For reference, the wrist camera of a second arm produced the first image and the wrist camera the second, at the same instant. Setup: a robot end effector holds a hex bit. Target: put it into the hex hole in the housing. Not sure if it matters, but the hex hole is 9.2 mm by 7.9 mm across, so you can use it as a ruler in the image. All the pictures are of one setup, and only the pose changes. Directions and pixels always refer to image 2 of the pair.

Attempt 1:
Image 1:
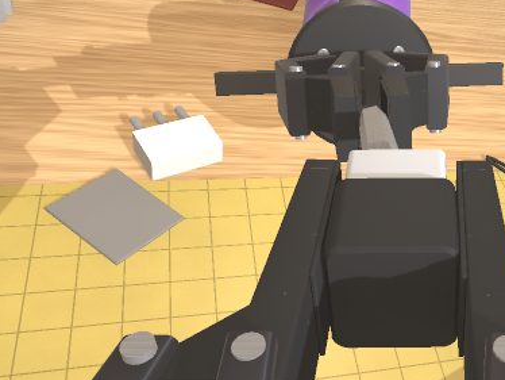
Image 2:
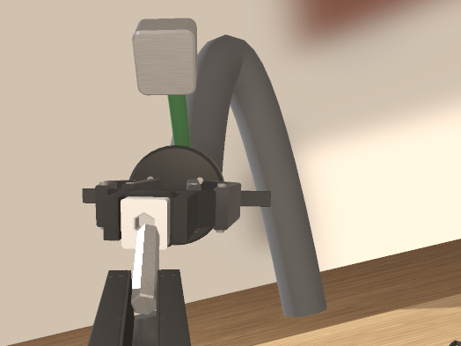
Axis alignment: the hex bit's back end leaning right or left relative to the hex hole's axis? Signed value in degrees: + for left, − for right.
-6

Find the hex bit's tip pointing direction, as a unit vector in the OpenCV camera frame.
[-0.02, -0.54, 0.84]

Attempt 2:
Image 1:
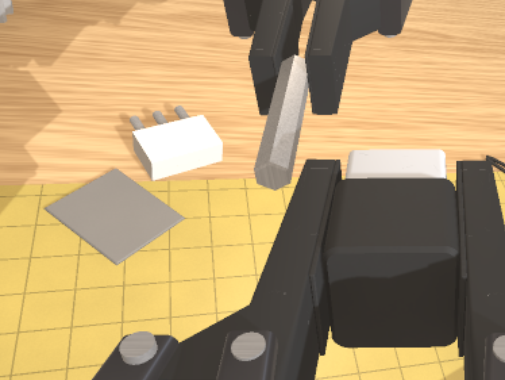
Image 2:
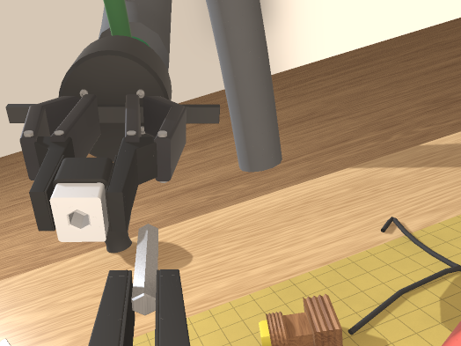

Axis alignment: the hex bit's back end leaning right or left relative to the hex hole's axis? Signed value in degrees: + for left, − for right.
1

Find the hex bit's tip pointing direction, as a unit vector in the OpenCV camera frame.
[-0.02, -0.54, 0.84]

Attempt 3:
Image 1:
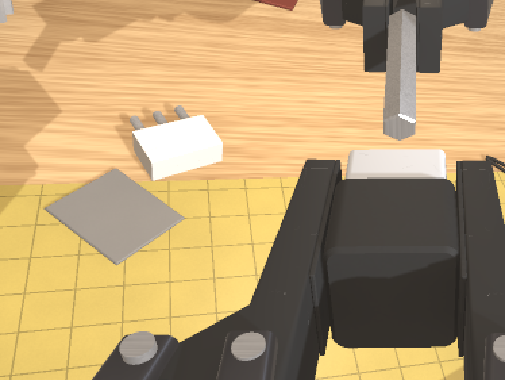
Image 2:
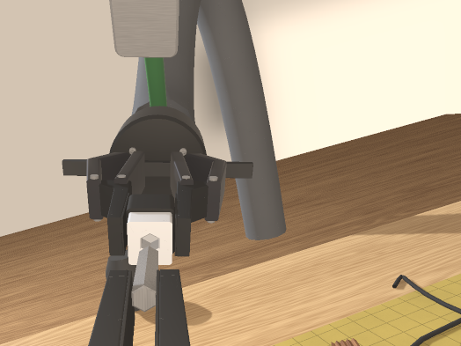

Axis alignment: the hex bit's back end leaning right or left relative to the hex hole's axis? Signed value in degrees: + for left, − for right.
1

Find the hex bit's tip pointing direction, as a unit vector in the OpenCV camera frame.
[-0.02, -0.30, 0.95]
